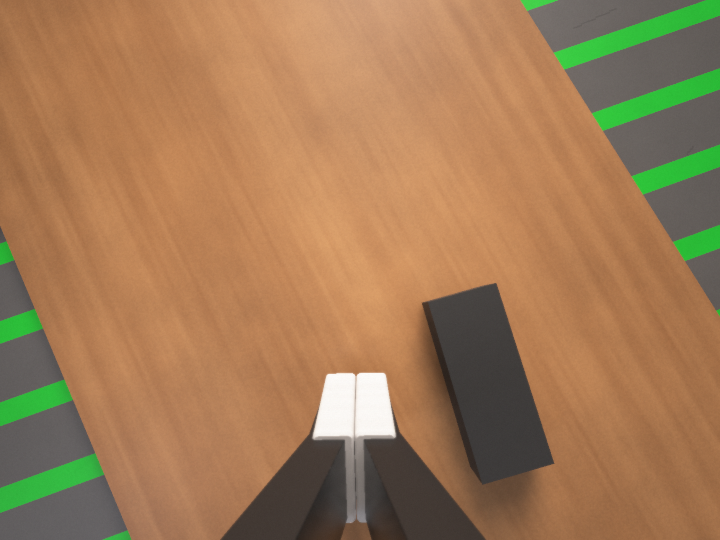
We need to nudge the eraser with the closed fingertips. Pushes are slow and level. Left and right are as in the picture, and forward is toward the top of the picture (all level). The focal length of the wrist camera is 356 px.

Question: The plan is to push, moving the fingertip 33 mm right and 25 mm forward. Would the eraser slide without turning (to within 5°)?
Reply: No

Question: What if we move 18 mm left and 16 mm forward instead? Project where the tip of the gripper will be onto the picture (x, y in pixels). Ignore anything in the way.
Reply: [300, 354]

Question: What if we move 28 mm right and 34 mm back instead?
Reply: [448, 522]

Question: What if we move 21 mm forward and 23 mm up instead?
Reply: [355, 348]

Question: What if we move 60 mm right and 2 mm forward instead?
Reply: [545, 401]
